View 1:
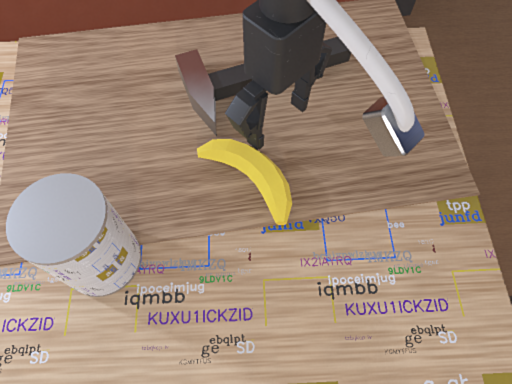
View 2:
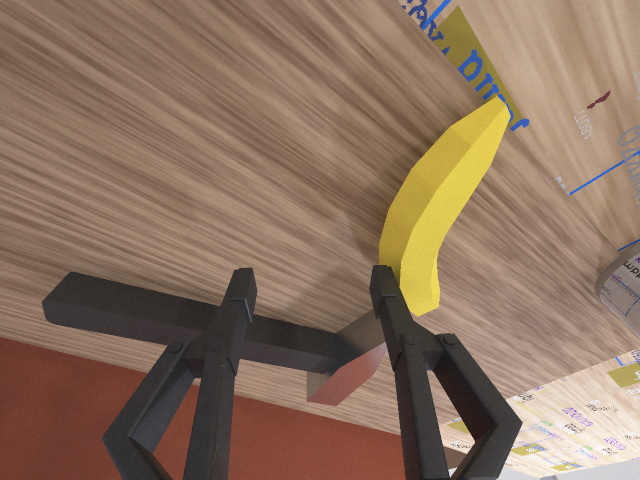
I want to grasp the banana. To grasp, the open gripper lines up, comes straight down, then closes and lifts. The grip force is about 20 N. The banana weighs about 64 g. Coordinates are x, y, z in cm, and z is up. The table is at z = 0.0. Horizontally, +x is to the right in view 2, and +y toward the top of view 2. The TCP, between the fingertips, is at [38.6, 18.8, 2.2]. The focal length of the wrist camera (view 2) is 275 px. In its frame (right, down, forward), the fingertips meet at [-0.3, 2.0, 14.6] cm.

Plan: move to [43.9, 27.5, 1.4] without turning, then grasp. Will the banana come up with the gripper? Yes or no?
No
